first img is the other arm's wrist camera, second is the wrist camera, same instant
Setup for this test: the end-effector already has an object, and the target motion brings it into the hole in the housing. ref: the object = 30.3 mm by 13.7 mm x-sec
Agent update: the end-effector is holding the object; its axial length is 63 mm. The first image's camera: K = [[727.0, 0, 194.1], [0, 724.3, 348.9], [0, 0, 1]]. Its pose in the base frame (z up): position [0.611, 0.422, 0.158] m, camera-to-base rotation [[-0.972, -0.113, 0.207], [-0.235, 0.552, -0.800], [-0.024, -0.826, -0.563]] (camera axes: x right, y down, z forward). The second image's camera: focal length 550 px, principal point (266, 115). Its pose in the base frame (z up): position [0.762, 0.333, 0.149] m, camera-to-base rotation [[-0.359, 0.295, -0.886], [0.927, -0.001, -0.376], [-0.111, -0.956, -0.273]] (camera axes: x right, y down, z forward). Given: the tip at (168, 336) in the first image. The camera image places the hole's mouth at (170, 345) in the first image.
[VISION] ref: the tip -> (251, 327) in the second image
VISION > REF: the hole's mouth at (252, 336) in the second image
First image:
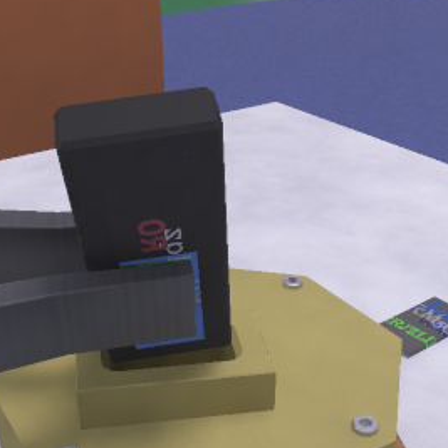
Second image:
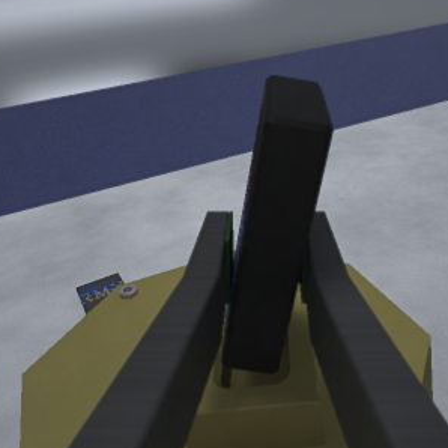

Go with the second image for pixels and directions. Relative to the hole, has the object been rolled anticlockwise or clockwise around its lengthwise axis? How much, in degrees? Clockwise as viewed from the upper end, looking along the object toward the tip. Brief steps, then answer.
Across its tip, its midline runs from (228, 324) to (273, 331)
Matched to the hole, that would run from (228, 324) to (273, 330)
So it's rolled about 0°
Final answer: 0°
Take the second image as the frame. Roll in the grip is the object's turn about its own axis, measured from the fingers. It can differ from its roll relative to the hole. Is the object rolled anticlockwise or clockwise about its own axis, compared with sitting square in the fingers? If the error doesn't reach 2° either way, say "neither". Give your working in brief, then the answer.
Across its tip, its midline runs from (228, 324) to (273, 331)
Square in the fingers, that would run from (228, 324) to (273, 330)
So it's rolled about 0°
Final answer: neither
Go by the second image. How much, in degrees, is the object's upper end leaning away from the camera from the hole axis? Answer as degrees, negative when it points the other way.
-7
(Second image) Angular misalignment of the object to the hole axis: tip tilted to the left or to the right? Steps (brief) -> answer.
Tip at (251, 327)
50 mm back along its center line: (286, 151)
If it were straight, that would be at (225, 143)
The difference has a component of 58.0 px to the right
At about 4.4 px/mm, that's 58.0 / 4.4 = 13.2 mm
Its upper end leans asin(13.2 / 50) = 15° that way, so its tip points to the left
Final answer: Left
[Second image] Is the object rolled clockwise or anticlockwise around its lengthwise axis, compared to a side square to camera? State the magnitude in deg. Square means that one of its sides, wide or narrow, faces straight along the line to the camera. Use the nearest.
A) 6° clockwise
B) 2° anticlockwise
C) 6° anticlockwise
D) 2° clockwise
C
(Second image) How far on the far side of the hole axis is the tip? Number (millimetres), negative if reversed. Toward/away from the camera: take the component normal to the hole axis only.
-0.4
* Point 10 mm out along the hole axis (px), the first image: (168, 311)
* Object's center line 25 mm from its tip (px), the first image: (157, 263)
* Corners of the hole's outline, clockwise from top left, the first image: (106, 334), (227, 323), (237, 356), (108, 368)
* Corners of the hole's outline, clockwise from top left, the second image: (227, 301), (280, 296), (283, 378), (218, 384)
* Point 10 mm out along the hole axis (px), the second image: (248, 302)
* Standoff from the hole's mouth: 2.7 mm
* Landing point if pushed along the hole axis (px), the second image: (252, 336)
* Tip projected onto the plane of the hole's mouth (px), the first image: (168, 345)
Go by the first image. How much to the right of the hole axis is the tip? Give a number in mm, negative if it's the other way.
-0.4
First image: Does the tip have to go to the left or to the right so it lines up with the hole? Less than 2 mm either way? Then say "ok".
ok
